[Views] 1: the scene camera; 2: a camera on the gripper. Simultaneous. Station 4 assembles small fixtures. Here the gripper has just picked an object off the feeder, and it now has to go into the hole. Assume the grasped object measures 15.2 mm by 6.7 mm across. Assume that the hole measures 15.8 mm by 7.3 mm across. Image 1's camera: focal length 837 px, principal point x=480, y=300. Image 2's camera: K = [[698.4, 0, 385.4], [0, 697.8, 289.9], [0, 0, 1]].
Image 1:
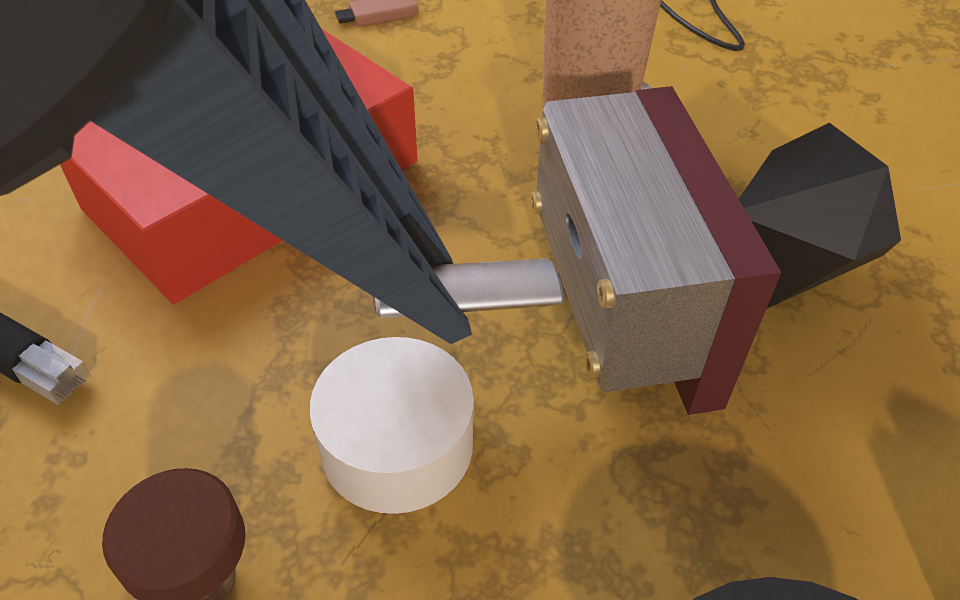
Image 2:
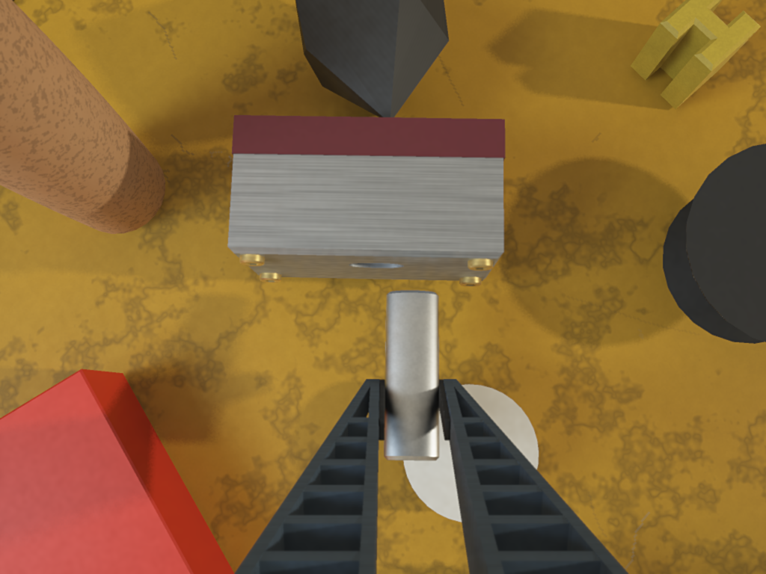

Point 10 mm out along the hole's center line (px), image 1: x=536, y=240
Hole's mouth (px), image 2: x=376, y=265
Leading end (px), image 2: x=412, y=292
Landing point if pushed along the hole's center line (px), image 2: x=412, y=269
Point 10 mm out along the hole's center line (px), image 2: x=375, y=300
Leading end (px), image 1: x=556, y=281
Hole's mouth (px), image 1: x=573, y=235
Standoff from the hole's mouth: 6.8 mm
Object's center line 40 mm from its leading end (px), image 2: x=411, y=432
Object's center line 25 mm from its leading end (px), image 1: x=462, y=287
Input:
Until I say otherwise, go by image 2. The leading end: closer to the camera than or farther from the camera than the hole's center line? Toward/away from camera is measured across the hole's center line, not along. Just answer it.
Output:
Farther
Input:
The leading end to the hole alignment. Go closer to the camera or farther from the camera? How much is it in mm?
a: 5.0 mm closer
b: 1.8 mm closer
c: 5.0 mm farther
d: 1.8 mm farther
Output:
a
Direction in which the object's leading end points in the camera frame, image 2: [0.01, -0.96, 0.27]
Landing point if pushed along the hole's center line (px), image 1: x=582, y=277
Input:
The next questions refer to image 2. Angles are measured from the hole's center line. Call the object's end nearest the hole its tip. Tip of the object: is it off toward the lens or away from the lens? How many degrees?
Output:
Away from the lens, 7°
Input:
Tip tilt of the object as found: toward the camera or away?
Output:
As found, the tip is tilted 7° away from the camera.
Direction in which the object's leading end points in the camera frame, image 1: [0.97, -0.07, 0.23]
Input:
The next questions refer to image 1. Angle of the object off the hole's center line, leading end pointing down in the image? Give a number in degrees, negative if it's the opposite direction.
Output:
4
